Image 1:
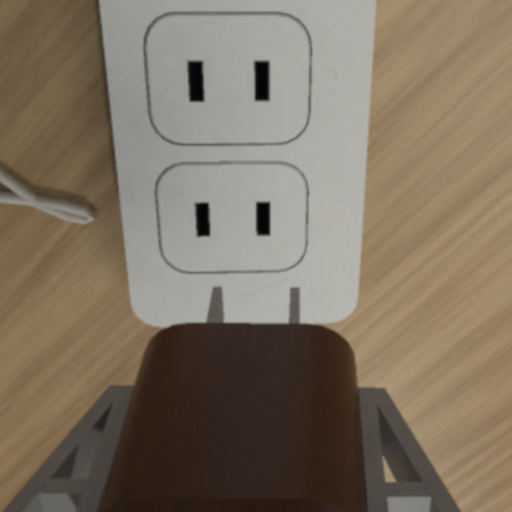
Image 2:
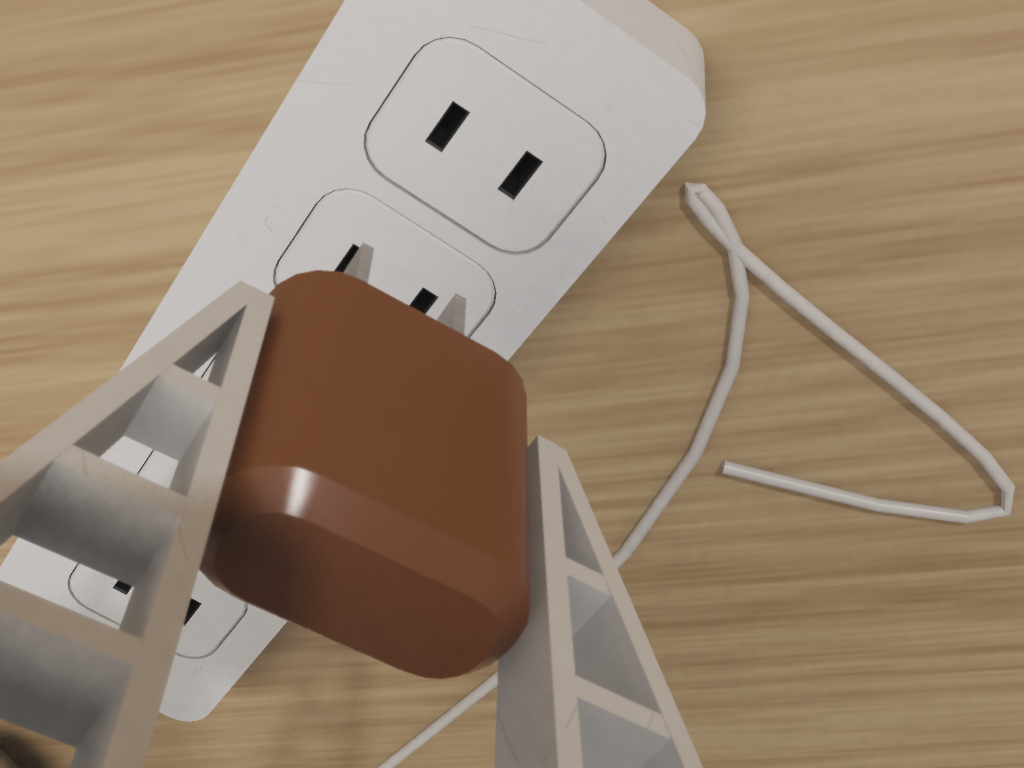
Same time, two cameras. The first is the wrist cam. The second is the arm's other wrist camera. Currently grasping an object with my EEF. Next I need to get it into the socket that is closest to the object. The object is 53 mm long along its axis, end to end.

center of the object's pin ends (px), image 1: (256, 301)
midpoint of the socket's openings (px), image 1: (233, 219)
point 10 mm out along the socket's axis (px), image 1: (233, 239)
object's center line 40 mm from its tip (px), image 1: (238, 479)
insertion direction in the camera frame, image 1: [-0.07, -0.50, 0.86]
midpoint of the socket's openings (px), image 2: (483, 151)
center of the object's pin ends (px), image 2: (402, 288)
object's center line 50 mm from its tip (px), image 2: (362, 573)
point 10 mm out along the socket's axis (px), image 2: (474, 182)
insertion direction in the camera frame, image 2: [0.11, -0.57, 0.81]
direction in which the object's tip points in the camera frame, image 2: [0.00, -0.56, 0.83]
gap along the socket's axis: 0.040 m
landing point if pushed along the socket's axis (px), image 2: (451, 148)
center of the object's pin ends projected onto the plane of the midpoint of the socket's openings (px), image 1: (252, 208)
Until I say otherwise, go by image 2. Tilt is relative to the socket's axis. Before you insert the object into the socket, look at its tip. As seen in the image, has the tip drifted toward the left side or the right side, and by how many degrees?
The left side, 6 degrees
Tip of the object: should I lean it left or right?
Right.
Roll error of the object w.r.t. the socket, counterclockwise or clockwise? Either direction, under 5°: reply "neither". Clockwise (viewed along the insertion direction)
neither
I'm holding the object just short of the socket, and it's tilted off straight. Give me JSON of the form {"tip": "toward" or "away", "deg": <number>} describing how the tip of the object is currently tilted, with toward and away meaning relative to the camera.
{"tip": "away", "deg": 3}
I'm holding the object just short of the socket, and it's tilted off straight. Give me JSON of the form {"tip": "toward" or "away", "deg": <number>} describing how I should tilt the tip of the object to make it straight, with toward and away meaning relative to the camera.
{"tip": "toward", "deg": 3}
